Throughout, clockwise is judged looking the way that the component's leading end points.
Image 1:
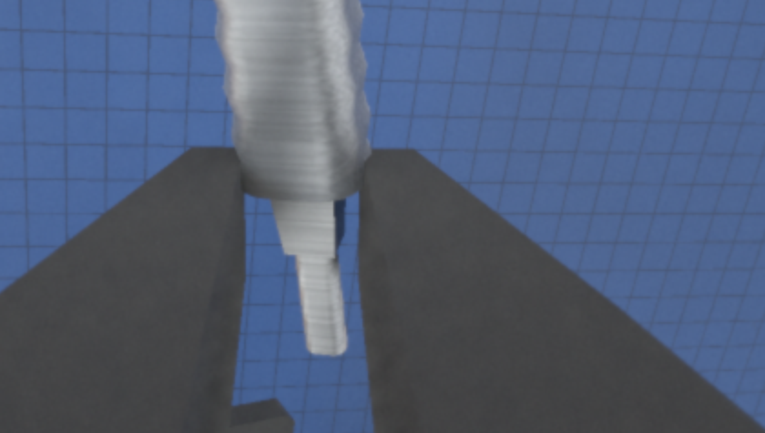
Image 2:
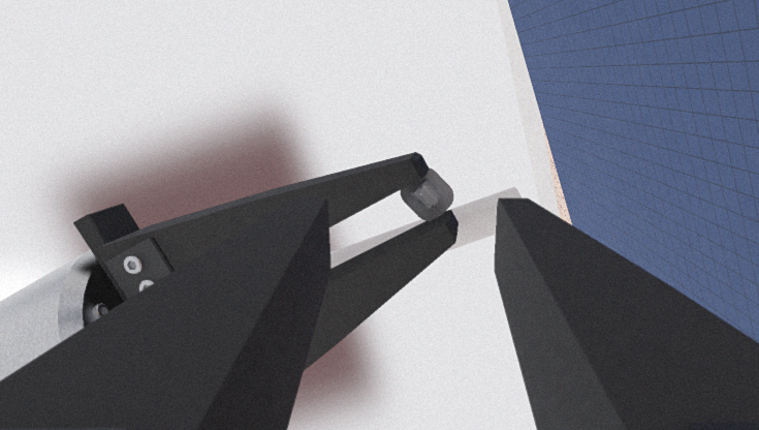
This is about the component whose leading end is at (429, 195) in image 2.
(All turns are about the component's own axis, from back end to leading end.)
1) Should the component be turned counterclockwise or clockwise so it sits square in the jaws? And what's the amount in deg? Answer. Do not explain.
counterclockwise, 16 degrees
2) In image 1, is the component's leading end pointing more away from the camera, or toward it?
away
